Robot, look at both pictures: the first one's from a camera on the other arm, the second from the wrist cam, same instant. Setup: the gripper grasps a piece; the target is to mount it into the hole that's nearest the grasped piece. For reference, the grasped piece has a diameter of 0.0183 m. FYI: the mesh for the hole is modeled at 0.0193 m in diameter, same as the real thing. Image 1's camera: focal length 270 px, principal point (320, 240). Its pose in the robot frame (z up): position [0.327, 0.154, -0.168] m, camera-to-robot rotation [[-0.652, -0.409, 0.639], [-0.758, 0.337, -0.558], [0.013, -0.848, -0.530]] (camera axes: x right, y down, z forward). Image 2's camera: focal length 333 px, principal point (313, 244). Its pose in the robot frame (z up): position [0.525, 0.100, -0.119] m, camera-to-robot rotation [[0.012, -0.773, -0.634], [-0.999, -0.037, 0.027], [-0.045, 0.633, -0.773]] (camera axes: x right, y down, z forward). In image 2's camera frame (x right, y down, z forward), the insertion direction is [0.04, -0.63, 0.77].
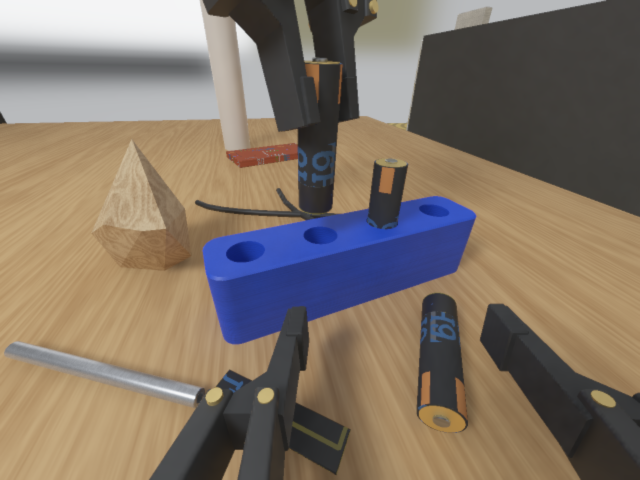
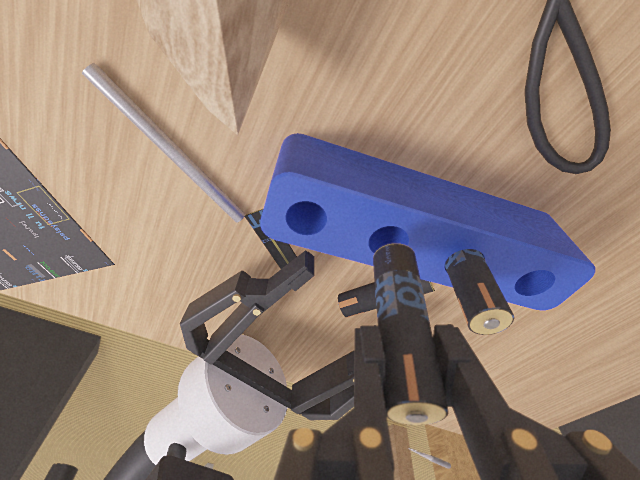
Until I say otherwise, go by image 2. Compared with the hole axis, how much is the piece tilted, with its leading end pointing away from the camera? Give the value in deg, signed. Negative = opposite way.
-3
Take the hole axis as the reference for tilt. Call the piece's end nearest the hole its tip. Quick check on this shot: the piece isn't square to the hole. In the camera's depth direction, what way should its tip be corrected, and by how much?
Away from the camera, 3°
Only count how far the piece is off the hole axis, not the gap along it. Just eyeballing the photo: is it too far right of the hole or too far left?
It's too far right.
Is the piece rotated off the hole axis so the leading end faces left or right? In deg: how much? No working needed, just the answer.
right, 3°
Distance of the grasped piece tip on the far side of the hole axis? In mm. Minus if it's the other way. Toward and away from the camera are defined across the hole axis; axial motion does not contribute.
-3.9
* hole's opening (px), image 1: (320, 234)
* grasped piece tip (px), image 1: (315, 206)
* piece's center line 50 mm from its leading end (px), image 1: (318, 103)
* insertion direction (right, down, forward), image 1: [-0.01, 0.85, 0.53]
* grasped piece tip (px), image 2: (393, 258)
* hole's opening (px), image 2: (388, 242)
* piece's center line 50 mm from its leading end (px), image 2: (409, 366)
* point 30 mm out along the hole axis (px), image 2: (397, 287)
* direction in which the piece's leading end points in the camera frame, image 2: [0.07, -0.68, 0.73]
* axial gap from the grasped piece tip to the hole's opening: 16.1 mm
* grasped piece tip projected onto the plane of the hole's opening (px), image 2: (389, 235)
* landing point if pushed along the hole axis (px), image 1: (315, 232)
